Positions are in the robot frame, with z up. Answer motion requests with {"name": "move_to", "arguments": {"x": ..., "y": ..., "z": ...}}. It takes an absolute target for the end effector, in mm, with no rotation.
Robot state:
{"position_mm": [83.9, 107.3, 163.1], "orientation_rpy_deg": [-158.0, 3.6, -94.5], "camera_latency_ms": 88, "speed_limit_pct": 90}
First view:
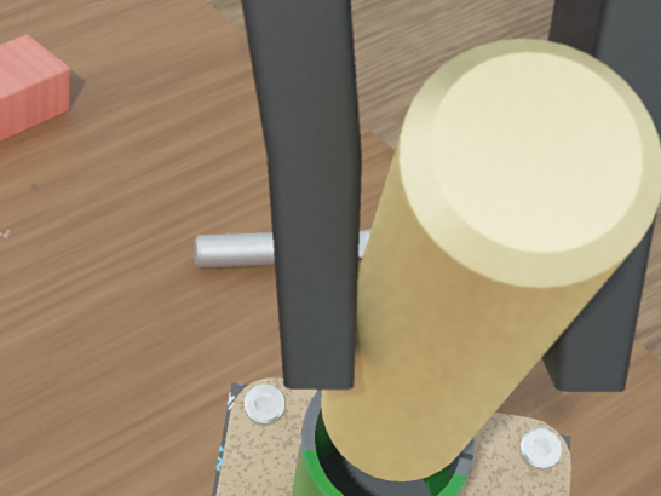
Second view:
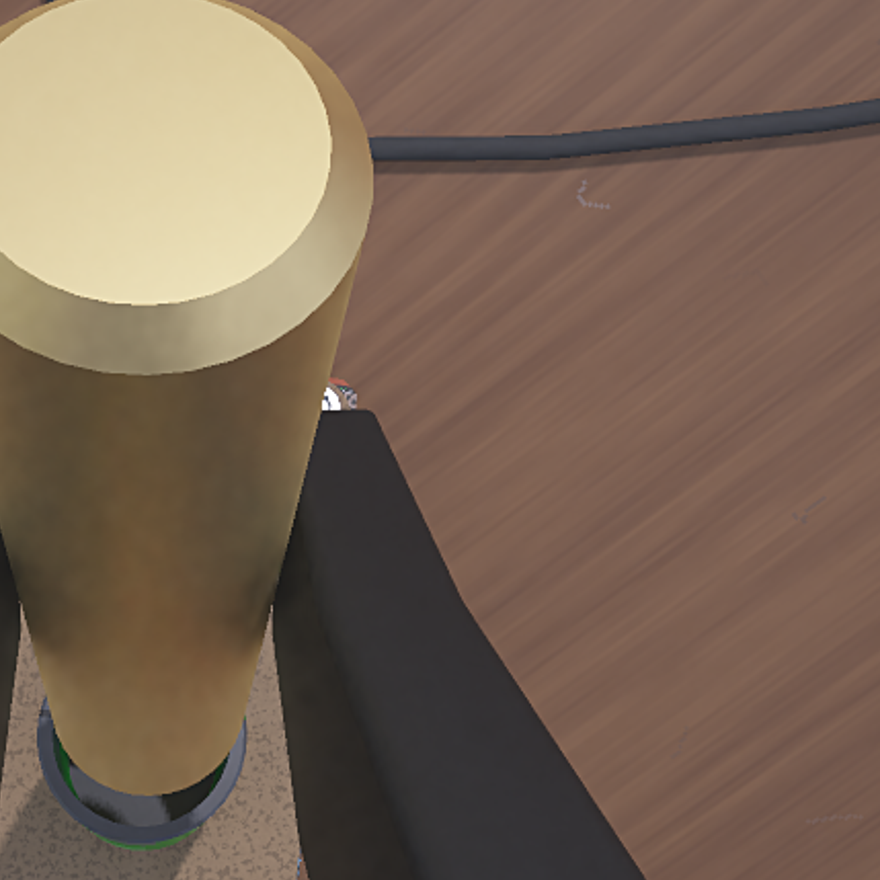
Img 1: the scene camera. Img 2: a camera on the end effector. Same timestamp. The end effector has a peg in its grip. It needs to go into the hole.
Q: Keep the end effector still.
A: {"name": "move_to", "arguments": {"x": 83.9, "y": 107.3, "z": 163.1}}
